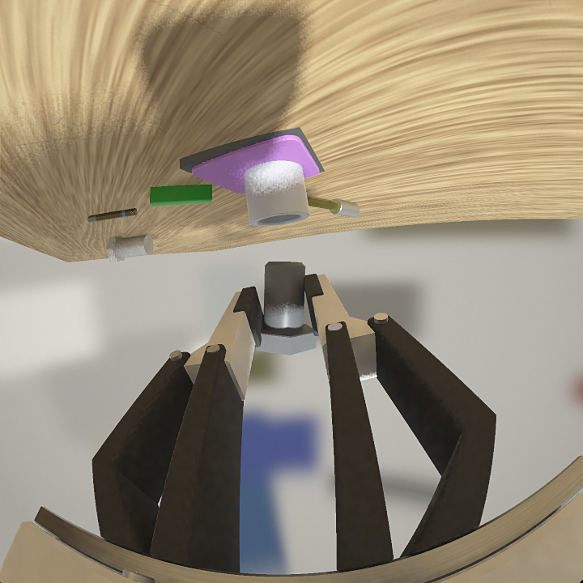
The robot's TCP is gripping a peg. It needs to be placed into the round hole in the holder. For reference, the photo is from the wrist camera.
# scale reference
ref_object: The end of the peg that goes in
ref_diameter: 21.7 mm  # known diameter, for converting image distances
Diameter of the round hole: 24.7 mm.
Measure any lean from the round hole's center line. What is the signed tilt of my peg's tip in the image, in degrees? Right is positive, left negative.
10°
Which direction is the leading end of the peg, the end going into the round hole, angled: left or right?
right
